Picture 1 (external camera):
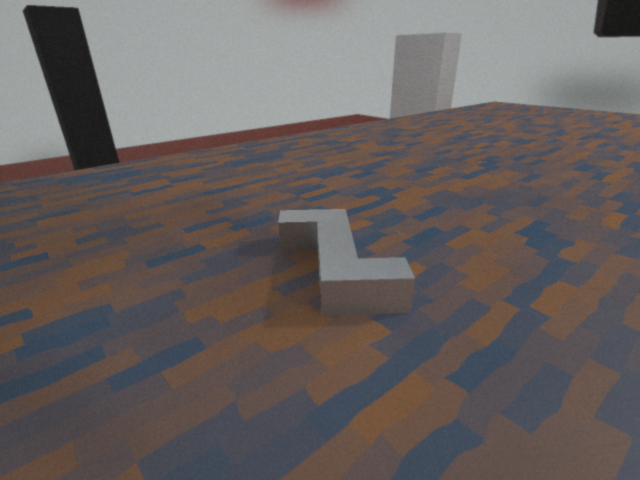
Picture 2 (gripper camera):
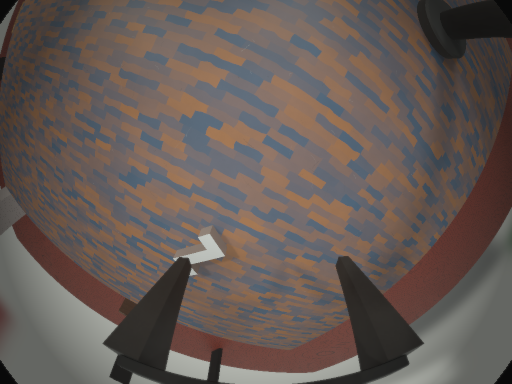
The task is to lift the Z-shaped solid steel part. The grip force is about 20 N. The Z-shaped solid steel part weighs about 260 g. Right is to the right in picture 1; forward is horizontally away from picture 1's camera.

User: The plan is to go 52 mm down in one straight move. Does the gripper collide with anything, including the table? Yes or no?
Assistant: No
